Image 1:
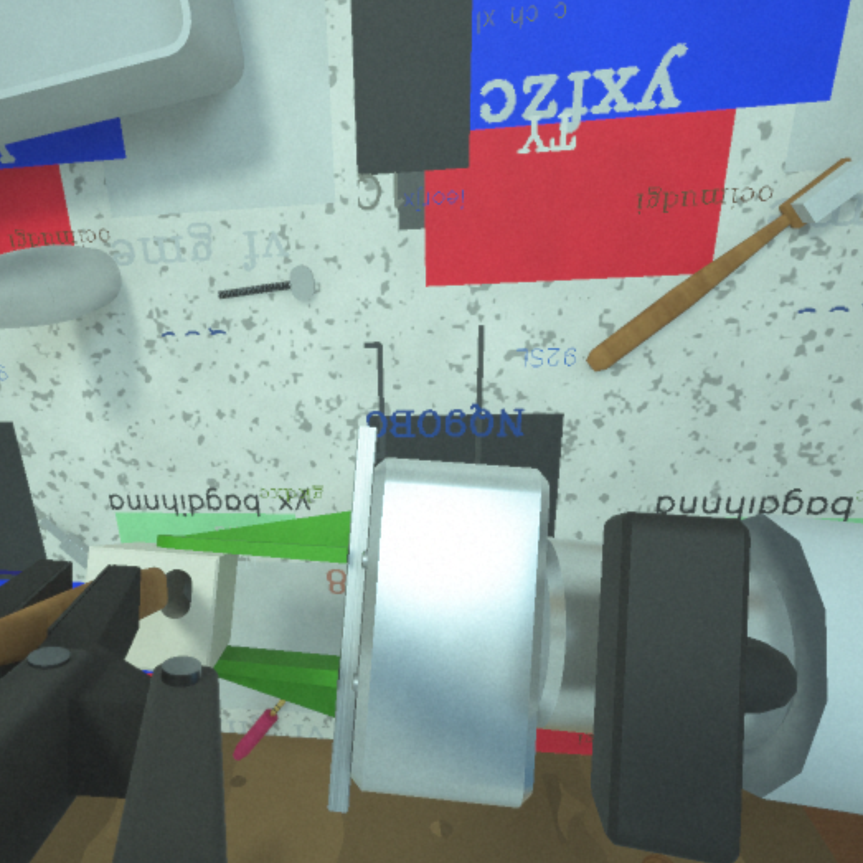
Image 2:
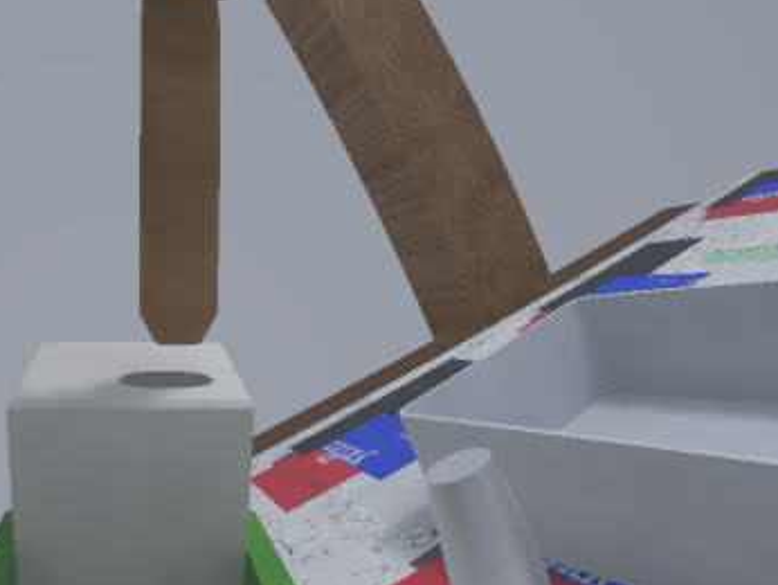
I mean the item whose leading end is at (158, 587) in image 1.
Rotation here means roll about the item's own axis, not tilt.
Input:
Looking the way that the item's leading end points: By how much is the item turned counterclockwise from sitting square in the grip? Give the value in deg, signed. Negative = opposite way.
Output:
10
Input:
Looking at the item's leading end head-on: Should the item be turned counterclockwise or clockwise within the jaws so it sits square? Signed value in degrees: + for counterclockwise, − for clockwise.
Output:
10
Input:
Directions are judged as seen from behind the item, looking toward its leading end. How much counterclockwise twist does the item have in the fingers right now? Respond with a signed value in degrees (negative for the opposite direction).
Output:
10
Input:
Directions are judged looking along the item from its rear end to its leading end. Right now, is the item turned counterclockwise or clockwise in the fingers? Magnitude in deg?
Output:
counterclockwise, 10 degrees
